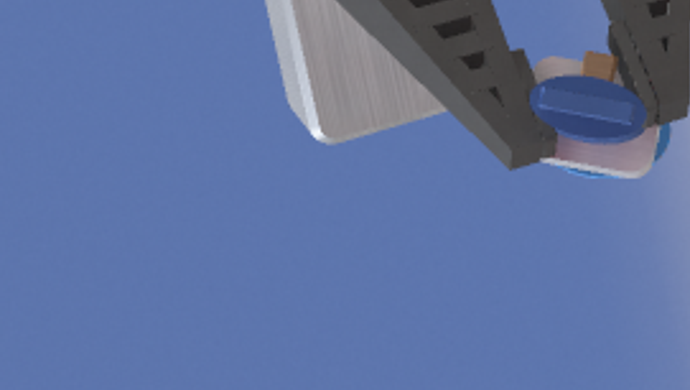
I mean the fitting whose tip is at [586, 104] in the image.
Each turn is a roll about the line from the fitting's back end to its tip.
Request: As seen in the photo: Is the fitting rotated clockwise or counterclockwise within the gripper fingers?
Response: Clockwise
